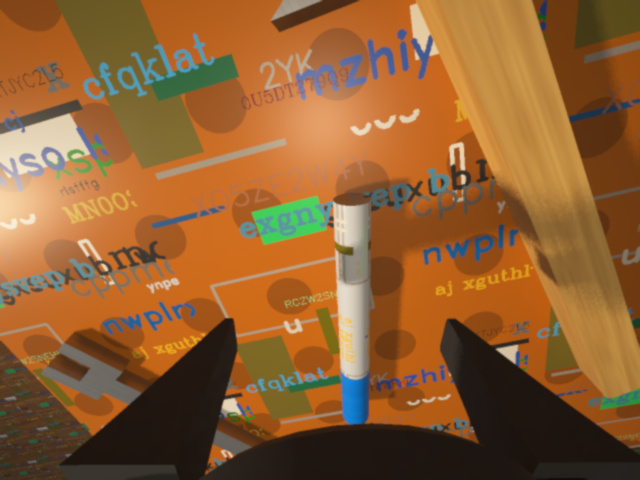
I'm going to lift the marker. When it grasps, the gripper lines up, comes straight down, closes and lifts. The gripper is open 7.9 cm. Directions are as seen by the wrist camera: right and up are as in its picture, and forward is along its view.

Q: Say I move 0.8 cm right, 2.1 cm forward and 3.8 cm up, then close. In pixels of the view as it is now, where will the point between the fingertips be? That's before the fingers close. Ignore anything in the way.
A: [355, 234]

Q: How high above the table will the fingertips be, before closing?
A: 0.7 cm

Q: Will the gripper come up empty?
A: No

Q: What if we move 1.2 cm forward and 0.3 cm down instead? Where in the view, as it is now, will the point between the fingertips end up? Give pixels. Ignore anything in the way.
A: [338, 331]

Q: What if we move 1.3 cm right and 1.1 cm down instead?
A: [375, 361]

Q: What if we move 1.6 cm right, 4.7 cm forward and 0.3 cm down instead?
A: [364, 312]

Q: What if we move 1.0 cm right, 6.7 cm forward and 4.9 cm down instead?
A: [349, 383]
